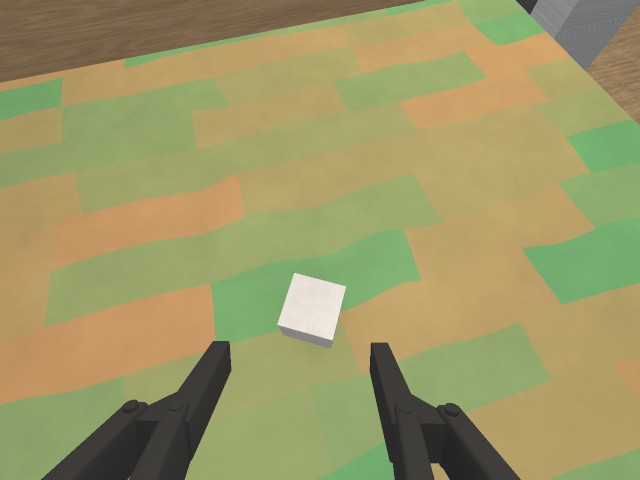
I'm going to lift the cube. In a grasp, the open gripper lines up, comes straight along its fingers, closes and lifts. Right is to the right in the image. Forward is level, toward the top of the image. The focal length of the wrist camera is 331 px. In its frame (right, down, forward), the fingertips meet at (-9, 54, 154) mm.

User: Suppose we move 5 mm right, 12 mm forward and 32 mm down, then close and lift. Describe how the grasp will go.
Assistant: The fingers miss it, and close on air.

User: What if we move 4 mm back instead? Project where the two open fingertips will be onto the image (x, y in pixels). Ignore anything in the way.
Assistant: (229, 364) and (370, 365)

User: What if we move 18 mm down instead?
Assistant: (239, 360) and (365, 361)

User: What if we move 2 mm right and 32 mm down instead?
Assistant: (247, 363) and (365, 364)
